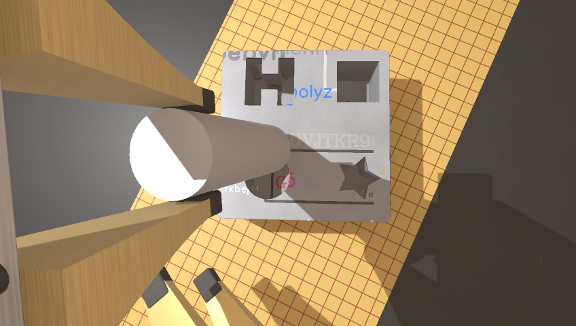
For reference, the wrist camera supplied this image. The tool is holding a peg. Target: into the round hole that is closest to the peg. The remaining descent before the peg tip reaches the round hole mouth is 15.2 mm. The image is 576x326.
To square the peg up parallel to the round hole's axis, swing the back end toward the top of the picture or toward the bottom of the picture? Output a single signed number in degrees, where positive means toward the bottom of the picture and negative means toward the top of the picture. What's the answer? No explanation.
-8

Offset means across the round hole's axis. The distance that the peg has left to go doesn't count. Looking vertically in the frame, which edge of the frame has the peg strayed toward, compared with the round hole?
The top edge

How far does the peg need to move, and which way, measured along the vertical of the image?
17 mm toward the bottom

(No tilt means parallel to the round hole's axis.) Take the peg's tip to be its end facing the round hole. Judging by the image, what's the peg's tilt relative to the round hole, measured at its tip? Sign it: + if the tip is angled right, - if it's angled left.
10°

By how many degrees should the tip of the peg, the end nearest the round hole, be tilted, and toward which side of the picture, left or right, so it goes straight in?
10° to the left

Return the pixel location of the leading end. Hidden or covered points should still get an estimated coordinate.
(266, 149)

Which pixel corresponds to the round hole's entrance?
(267, 176)

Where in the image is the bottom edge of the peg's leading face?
(267, 173)

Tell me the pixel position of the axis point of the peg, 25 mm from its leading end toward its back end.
(254, 149)

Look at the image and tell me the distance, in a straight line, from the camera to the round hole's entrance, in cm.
23.7 cm

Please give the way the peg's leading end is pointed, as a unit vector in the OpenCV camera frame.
[0.24, -0.06, 0.97]

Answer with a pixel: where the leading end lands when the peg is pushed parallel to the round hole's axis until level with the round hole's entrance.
(269, 151)

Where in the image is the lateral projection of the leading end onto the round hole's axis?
(264, 174)

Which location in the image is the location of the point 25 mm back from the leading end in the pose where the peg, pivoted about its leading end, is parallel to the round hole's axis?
(261, 143)
